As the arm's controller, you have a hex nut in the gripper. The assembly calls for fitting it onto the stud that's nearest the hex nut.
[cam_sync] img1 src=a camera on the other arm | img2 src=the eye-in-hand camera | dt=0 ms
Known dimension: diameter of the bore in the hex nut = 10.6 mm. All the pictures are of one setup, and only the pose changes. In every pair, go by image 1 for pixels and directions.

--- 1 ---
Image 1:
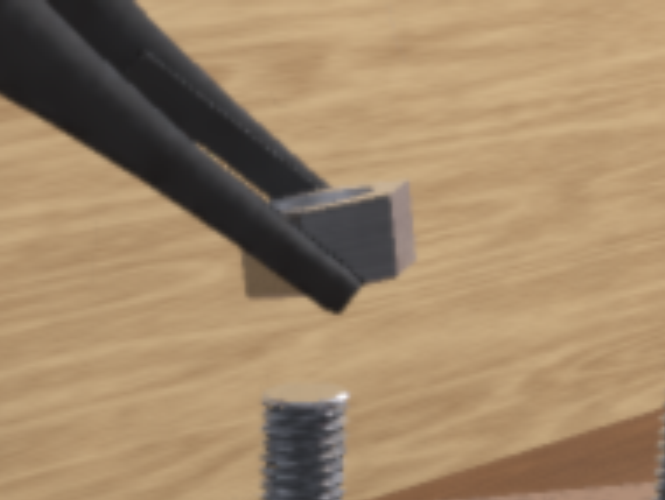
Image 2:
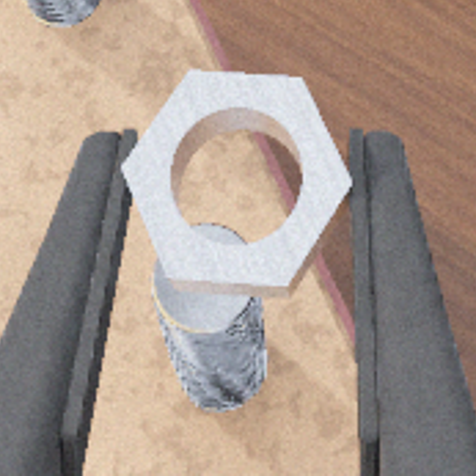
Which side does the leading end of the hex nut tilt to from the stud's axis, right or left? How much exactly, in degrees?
8 deg right
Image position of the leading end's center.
(331, 281)

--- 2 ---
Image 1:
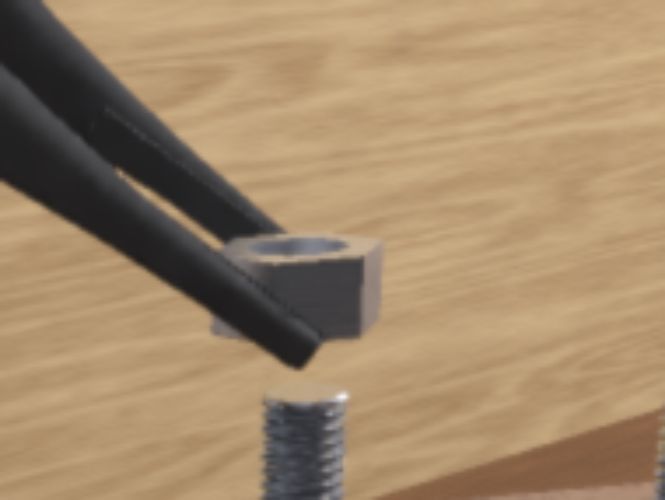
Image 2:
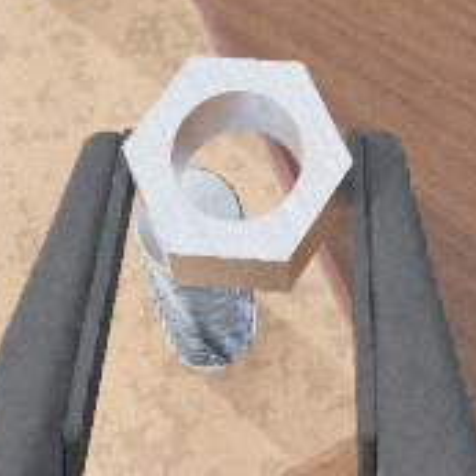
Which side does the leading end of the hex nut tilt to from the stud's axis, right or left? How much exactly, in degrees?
0 deg
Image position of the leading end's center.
(295, 328)

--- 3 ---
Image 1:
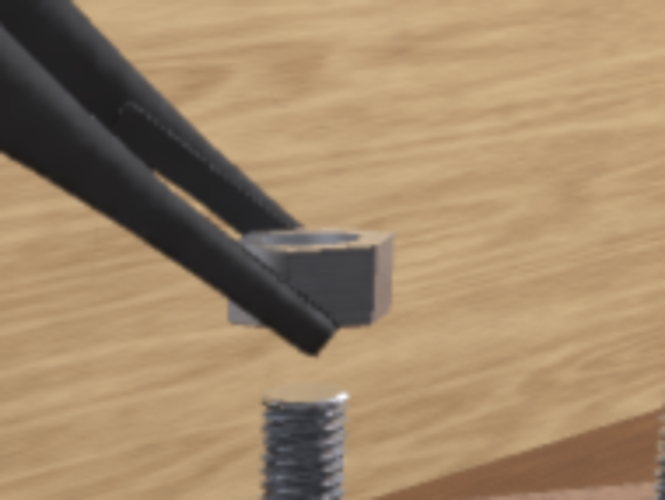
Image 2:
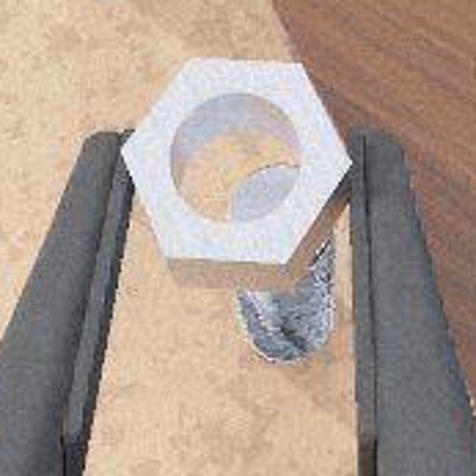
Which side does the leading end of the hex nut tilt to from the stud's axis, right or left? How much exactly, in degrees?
0 deg
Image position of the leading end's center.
(309, 318)

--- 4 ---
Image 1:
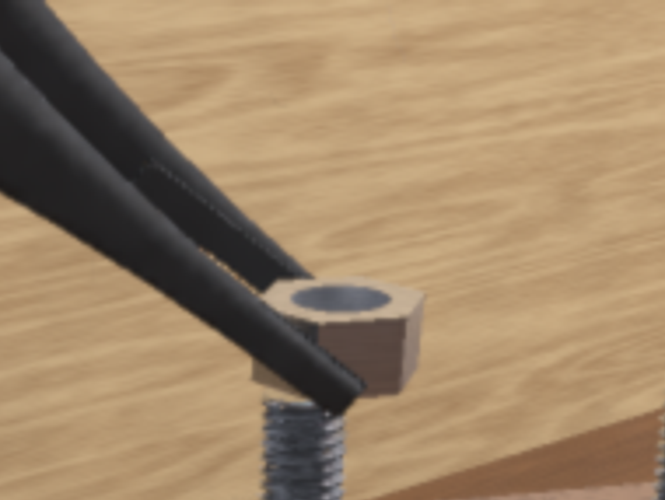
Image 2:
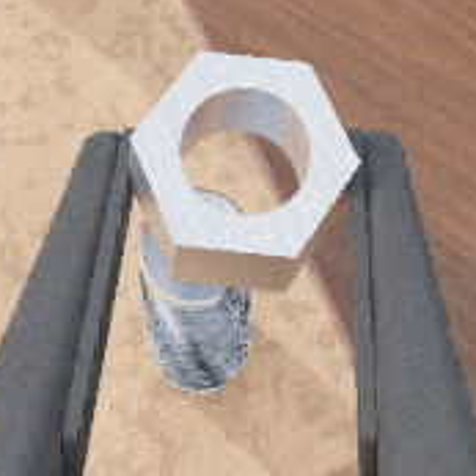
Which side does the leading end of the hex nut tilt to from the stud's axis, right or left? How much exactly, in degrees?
2 deg left
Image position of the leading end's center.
(334, 376)

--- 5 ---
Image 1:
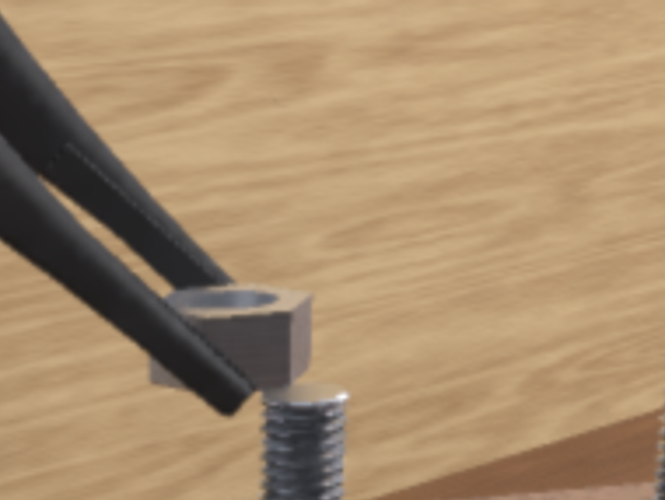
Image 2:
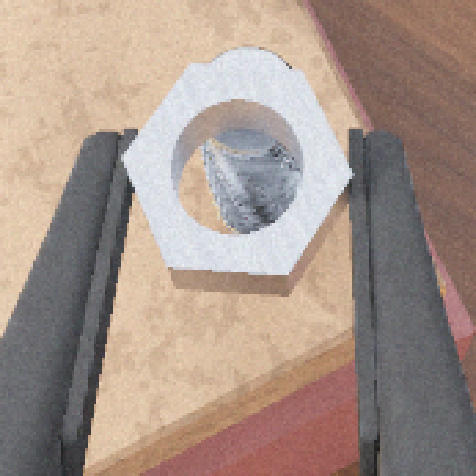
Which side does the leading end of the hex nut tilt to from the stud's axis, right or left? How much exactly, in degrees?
0 deg
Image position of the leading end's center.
(229, 376)
